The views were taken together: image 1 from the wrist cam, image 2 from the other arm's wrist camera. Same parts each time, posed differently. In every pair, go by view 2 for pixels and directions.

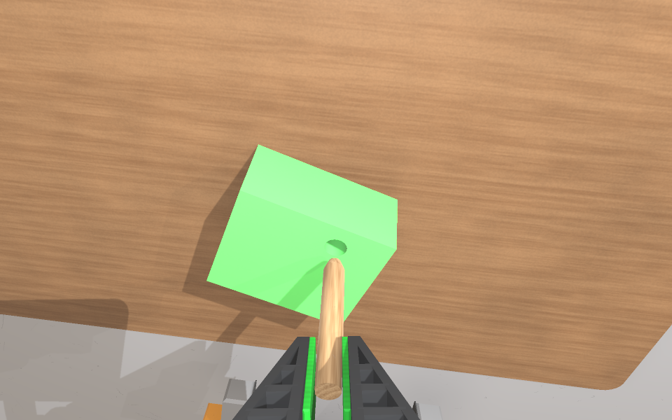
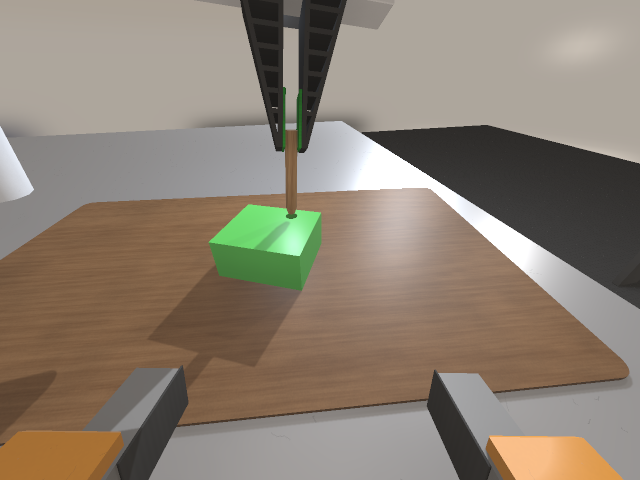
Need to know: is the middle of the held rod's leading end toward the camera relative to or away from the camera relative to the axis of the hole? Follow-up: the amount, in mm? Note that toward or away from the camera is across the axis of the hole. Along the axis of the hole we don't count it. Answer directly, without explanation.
toward, 3.4 mm
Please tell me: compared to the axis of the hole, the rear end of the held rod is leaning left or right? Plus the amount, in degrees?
right, 4.2°
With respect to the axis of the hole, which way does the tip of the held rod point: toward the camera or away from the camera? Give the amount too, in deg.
toward, 6.1°
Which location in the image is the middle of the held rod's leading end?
[291, 213]
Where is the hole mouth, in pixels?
[291, 215]
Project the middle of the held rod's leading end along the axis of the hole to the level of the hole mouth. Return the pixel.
[291, 218]
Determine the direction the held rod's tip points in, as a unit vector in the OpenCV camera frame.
[-0.05, 0.88, 0.46]
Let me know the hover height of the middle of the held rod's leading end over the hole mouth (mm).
4.4 mm

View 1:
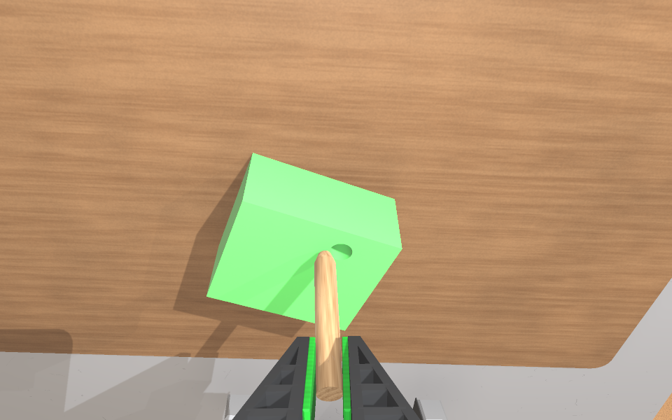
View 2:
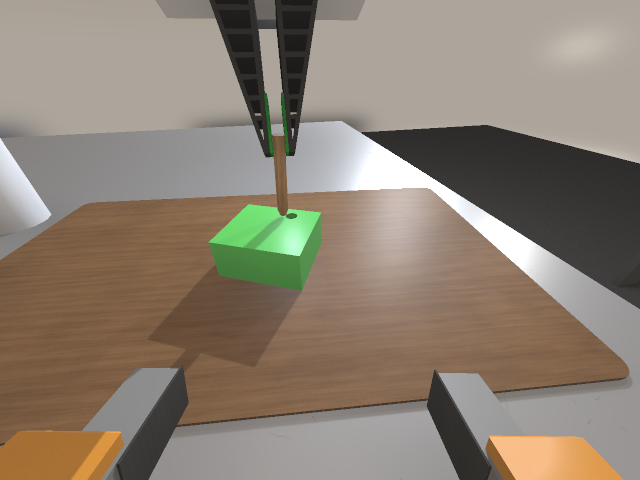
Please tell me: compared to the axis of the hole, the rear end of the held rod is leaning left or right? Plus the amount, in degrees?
right, 2.2°
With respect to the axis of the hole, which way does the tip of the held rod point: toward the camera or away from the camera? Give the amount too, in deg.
toward, 0.6°
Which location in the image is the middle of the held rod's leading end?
[283, 214]
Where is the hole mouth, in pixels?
[291, 215]
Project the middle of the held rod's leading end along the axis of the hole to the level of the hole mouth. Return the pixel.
[283, 216]
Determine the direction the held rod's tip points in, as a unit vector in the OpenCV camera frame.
[-0.03, 0.84, 0.55]
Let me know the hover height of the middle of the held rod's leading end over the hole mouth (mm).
1.8 mm
